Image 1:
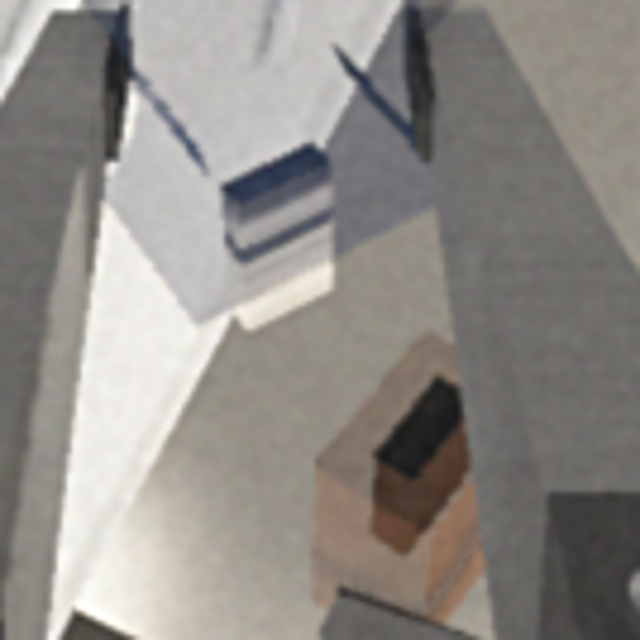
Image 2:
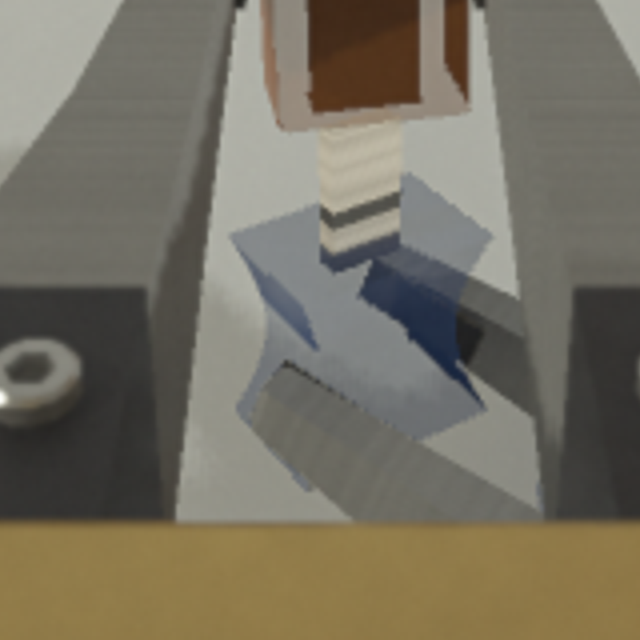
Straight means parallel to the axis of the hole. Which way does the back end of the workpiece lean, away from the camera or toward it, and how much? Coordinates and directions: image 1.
Away from the camera, 2 degrees.

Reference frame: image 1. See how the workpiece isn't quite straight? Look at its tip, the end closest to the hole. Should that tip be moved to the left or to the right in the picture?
Left

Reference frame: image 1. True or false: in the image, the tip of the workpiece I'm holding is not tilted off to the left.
True

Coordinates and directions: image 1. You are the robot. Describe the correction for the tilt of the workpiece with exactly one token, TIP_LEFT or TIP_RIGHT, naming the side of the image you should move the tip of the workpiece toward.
TIP_LEFT

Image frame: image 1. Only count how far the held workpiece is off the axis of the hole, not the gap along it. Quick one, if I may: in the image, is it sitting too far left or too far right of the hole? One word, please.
left

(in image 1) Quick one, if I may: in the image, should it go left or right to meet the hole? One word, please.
right

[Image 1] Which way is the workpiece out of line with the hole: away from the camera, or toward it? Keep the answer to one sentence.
It is out of line away from the camera.

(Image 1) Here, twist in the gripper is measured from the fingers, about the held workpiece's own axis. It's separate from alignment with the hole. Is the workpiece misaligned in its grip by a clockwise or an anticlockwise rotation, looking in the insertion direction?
Anticlockwise

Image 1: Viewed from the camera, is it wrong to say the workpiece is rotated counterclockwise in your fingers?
No

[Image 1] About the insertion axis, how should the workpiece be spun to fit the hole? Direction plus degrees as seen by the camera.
CCW 22°

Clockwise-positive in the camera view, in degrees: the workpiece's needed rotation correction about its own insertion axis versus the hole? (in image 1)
-22°

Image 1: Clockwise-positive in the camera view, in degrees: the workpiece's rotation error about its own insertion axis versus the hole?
22°
